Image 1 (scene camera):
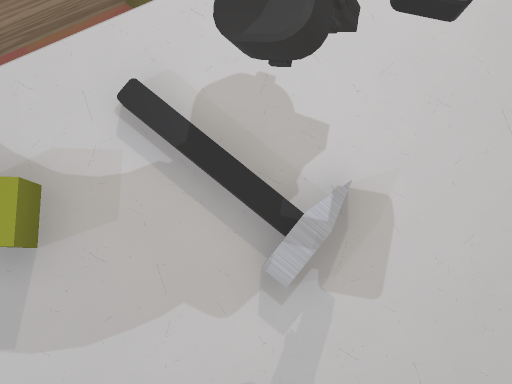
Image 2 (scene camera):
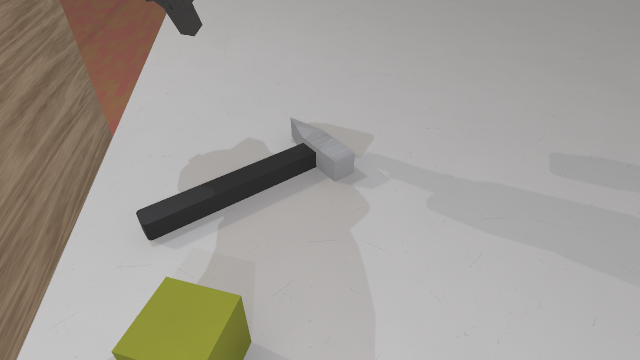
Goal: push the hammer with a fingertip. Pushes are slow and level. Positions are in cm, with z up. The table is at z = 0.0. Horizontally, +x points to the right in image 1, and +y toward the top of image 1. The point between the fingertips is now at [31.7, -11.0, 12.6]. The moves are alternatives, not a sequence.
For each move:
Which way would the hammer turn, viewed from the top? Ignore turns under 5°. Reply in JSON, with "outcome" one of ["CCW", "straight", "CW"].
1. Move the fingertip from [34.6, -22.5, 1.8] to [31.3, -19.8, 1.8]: {"outcome": "CCW"}
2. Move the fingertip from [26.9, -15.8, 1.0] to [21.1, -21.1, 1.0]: {"outcome": "CCW"}
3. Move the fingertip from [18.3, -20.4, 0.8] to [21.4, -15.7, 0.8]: {"outcome": "CW"}
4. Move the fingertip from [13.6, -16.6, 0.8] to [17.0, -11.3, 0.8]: {"outcome": "CW"}
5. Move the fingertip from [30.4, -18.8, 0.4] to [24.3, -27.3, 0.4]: {"outcome": "CCW"}
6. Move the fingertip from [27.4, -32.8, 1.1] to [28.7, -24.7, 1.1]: {"outcome": "straight"}
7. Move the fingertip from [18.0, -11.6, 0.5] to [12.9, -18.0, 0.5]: {"outcome": "CCW"}
